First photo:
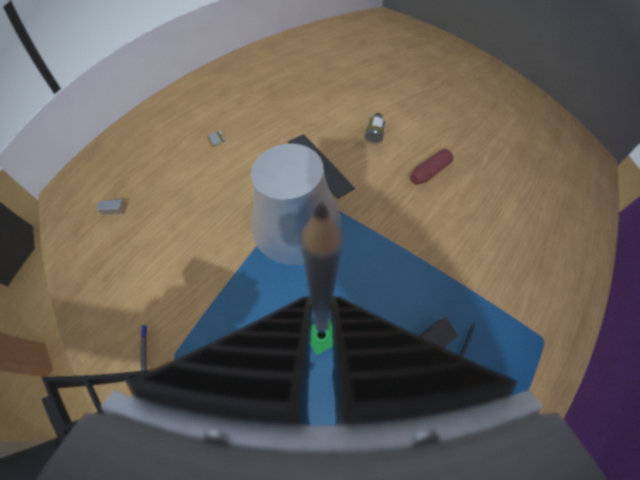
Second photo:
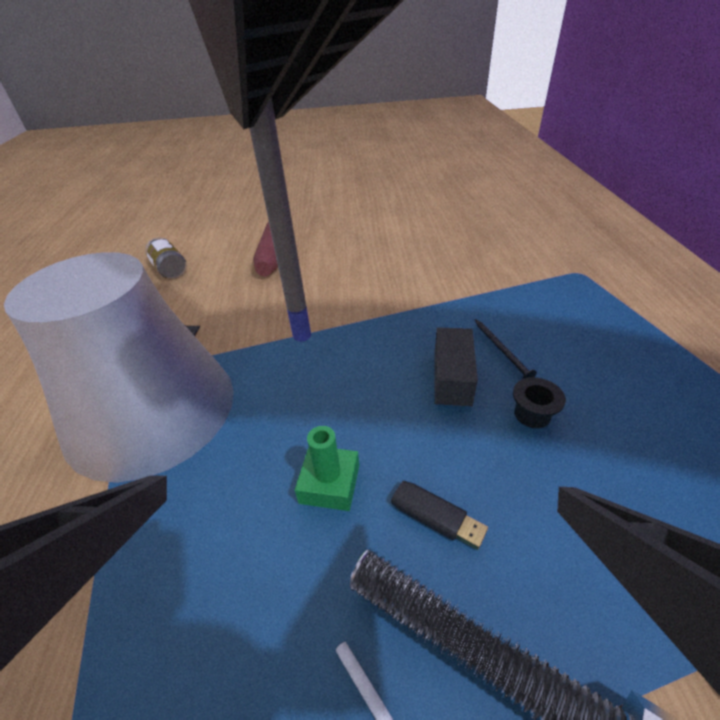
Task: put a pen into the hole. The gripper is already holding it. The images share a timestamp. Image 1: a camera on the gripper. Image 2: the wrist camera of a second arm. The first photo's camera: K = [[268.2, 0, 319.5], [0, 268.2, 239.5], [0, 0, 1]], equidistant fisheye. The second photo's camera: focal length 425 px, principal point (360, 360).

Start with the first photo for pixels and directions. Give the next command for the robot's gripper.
It's lined up and straight, so slide it straight in.
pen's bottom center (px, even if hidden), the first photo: (321, 327)
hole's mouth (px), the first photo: (321, 334)
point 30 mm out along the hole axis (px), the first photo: (321, 331)
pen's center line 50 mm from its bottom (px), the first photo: (321, 316)
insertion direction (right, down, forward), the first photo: [0.01, 0.42, 0.91]
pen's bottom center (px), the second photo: (302, 337)
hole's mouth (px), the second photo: (321, 436)
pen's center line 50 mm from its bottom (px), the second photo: (279, 214)
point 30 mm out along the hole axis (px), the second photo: (313, 396)
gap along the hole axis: 64.1 mm
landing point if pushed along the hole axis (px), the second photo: (321, 436)
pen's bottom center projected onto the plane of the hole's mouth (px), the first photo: (321, 334)
